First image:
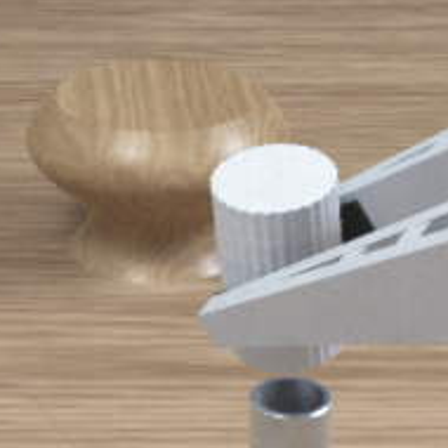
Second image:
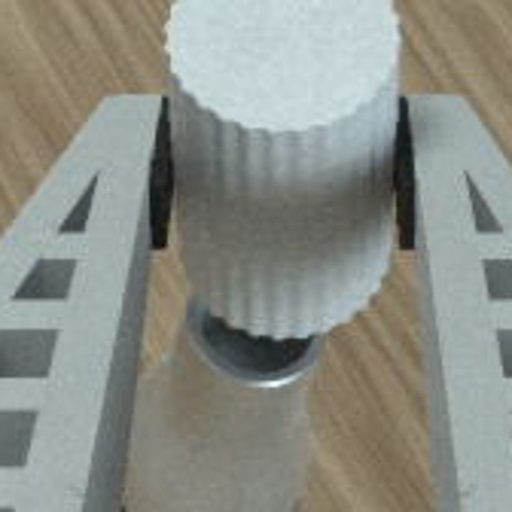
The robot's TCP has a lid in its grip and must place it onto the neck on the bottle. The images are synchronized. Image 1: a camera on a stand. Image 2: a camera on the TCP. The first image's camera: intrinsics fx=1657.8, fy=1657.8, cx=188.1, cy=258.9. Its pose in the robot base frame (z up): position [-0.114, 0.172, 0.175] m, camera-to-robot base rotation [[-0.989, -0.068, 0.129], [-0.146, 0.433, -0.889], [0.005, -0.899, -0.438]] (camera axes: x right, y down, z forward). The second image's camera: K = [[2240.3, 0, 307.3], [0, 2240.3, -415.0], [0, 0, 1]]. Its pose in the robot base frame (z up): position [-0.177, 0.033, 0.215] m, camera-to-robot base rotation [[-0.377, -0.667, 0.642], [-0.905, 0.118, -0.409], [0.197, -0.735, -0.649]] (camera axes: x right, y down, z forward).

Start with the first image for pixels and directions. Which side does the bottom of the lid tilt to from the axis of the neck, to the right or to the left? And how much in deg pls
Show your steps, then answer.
Bottom at (287, 335)
20 mm back along its center line: (277, 216)
If it were straight, that would be at (292, 203)
The difference has a component of 14.4 px to the left
At about 7.54 px/mm, that's 14.4 / 7.54 = 1.9 mm
Its tail end leans asin(1.9 / 20) = 5° that way, so its bottom points to the right
Final answer: 5° right

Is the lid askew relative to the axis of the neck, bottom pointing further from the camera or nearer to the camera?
Further

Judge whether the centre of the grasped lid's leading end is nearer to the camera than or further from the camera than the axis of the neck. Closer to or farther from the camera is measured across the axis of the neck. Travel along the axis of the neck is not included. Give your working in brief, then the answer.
The first image: bottom at (287, 335), neck at (291, 396)
The second image: bottom at (285, 242), neck at (257, 317)
Let g be the gap along the axis, d the offset away from the first image's camera, and s the offset to the right in the first image
s ≈ -0.8 mm
In the first image it looks 8.4 mm out along the axis: 0.86 g + 0.51 d = 8.4
In the second image it looks 0.1 mm across the axis (right is positive): 0.73 d + 0.68 s = 0.1
Solving: g = 9.2 mm, d = 0.9 mm
Final answer: Further

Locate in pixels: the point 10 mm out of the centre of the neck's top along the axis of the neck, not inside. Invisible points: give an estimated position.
(293, 333)

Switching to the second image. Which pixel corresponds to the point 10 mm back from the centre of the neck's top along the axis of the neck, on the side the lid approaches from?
(280, 249)

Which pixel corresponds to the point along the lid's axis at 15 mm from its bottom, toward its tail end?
(283, 127)

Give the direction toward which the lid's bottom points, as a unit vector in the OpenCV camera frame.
[0.00, 0.75, 0.66]

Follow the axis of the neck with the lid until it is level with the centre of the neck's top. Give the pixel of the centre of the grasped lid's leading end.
(263, 305)

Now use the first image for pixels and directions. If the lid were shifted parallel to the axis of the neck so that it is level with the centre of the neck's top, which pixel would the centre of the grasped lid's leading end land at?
(285, 392)

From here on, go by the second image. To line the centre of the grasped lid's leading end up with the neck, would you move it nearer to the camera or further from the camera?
Nearer
